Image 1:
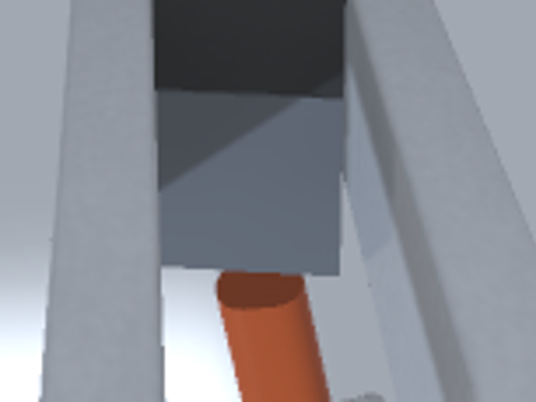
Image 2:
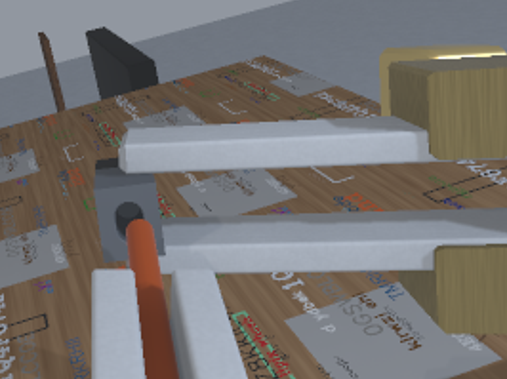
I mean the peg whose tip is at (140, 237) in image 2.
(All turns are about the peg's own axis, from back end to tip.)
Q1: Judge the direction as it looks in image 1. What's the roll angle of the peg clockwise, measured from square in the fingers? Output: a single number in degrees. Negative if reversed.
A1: 8
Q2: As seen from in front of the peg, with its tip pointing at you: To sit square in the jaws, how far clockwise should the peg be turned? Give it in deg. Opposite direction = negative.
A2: -8
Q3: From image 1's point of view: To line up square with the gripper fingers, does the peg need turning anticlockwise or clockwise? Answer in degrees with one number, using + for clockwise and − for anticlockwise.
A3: -8
